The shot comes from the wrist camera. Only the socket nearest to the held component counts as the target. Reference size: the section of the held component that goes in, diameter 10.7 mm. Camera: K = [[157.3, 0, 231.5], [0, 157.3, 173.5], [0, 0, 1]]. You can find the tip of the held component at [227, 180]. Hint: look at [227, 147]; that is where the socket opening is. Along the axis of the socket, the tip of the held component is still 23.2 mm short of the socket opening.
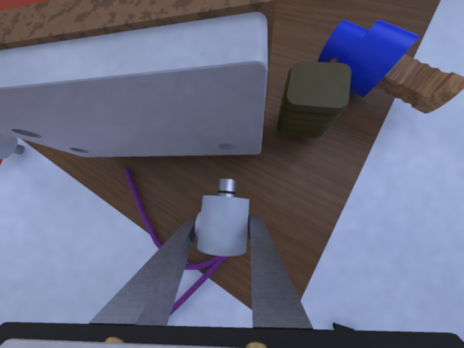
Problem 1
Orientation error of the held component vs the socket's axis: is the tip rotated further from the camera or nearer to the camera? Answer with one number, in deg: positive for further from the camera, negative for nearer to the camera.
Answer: -1
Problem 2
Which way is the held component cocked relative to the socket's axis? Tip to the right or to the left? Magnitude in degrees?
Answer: Right, 3 deg
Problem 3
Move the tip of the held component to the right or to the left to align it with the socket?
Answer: Left
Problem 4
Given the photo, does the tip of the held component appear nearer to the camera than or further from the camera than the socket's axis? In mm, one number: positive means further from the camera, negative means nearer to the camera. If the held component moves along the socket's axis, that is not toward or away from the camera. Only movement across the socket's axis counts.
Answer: -3.4
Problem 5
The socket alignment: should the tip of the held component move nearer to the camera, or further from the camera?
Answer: Further
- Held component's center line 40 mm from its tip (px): [221, 248]
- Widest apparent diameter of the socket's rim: 17 px
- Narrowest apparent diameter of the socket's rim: 6 px
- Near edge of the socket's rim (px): [227, 143]
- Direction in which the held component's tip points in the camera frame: [0.08, -0.98, 0.19]
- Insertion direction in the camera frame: [0.03, -0.98, 0.20]
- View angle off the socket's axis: 69 deg
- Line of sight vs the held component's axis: 81 deg
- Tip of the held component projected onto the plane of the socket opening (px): [229, 145]
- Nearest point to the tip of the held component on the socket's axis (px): [225, 180]
